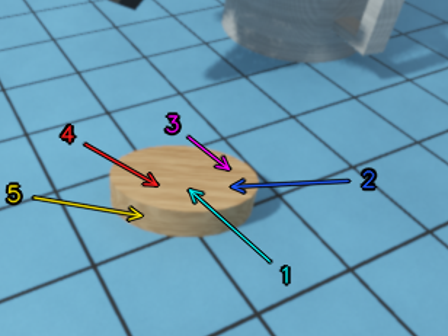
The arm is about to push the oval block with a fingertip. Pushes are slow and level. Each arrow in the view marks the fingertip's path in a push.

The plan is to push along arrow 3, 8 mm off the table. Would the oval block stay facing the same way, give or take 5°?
No.
